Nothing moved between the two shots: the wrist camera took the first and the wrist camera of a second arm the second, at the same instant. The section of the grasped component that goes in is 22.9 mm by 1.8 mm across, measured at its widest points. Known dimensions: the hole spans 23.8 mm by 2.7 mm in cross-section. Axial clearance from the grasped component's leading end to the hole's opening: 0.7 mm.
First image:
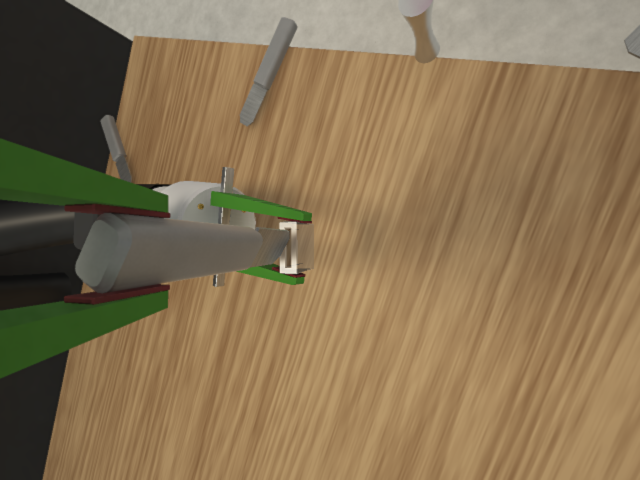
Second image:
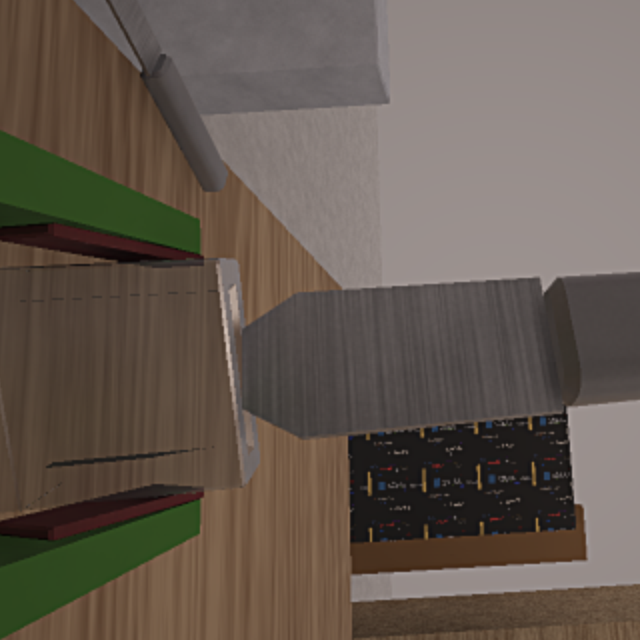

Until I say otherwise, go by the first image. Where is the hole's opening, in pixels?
(288, 247)

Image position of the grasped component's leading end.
(284, 247)

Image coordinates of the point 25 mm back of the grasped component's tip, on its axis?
(267, 247)

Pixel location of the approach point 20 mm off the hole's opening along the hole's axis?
(275, 248)

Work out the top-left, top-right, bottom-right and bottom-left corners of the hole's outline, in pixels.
(285, 229), (290, 228), (290, 266), (286, 266)

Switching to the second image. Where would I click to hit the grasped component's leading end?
(243, 368)

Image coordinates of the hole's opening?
(241, 369)

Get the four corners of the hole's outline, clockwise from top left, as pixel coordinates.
(230, 290), (234, 290), (252, 443), (248, 448)

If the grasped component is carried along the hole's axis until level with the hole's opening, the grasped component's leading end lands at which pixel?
(238, 369)

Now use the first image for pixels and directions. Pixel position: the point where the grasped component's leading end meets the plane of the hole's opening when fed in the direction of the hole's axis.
(284, 246)

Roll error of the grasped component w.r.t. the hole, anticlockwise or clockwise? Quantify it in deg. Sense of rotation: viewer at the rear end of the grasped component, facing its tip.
30° clockwise

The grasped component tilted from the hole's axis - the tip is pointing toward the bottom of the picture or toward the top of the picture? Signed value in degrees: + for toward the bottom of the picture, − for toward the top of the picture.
1

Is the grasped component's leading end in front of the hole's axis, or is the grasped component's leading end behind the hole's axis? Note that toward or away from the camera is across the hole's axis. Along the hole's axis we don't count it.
behind

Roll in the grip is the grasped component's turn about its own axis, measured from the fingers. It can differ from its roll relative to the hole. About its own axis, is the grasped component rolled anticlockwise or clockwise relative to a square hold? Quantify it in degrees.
30° clockwise

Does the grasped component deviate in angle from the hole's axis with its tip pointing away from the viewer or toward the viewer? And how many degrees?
0°

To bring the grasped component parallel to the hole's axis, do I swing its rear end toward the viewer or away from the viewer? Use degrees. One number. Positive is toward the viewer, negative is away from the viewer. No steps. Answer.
0

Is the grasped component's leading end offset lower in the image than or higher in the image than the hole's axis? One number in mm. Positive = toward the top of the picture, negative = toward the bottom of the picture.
1
